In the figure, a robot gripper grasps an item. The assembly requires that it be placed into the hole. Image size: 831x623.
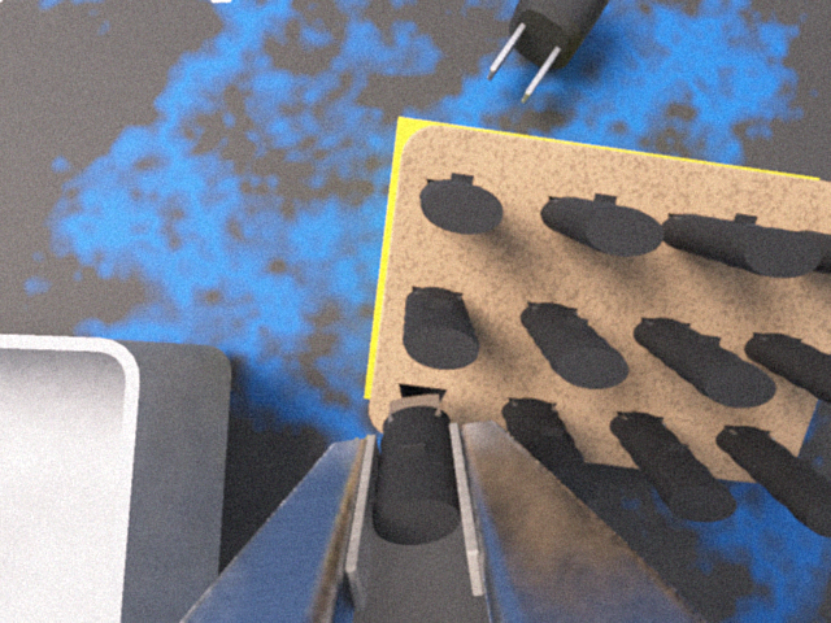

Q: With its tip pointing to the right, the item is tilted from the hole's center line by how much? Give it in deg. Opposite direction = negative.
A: 0

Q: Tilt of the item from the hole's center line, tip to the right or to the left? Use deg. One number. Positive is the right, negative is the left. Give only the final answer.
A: 0

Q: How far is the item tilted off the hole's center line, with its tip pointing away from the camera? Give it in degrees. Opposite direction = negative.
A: 0

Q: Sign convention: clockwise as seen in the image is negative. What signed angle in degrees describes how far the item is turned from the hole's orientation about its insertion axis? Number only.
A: 16

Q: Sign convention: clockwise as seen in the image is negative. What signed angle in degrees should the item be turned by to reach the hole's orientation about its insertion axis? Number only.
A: -16

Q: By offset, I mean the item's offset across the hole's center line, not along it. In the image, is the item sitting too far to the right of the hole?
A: No

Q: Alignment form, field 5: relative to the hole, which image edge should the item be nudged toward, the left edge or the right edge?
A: Right edge

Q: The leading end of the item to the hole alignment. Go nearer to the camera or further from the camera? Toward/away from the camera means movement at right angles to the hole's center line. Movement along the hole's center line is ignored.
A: further

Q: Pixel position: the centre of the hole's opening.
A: (420, 399)

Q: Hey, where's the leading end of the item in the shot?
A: (416, 404)

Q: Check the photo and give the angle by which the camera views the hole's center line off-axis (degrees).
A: 24 degrees

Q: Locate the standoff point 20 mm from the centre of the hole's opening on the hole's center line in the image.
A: (421, 438)

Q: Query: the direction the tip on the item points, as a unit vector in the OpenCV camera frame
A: [0.00, -0.26, 0.97]

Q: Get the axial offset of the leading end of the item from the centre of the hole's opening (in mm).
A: 11.0 mm

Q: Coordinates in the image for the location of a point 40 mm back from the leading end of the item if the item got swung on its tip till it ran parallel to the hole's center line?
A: (416, 512)

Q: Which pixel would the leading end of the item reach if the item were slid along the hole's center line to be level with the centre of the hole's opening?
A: (416, 385)

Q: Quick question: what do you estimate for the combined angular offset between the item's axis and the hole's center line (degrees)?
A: 0 degrees
